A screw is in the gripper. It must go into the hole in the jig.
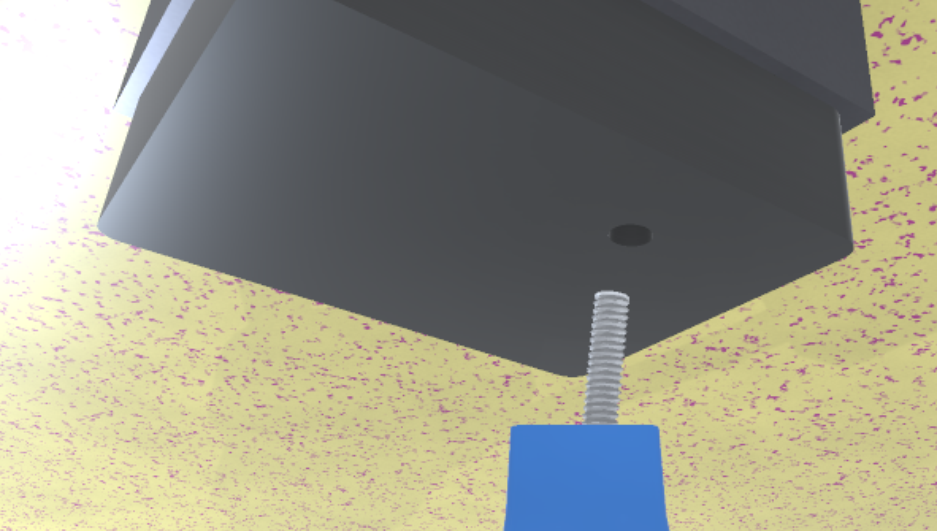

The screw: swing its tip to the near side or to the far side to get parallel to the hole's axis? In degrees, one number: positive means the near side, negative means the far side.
-10

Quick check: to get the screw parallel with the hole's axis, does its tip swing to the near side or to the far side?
Far side

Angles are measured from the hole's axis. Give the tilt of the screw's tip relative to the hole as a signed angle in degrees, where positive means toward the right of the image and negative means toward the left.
+4°

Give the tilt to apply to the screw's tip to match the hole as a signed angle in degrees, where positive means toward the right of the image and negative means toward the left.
-4°

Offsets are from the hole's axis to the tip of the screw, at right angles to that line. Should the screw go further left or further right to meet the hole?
right

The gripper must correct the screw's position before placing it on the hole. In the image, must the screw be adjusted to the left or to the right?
To the right

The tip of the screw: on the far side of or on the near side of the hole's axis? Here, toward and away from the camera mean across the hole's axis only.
Near side

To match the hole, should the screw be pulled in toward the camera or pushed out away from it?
Pushed out

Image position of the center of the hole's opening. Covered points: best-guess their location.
(630, 235)

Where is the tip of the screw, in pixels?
(612, 295)

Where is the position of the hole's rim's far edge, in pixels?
(630, 246)

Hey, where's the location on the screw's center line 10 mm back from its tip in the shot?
(603, 385)

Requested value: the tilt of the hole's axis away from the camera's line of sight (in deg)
61°

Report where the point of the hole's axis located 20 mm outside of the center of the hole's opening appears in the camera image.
(627, 395)

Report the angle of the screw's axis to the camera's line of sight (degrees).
75°

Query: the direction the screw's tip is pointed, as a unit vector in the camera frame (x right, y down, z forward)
[0.11, -0.94, 0.34]

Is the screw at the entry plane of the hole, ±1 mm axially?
No

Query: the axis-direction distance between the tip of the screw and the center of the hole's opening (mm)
10.3 mm

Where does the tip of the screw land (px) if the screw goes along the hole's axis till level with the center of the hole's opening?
(614, 214)
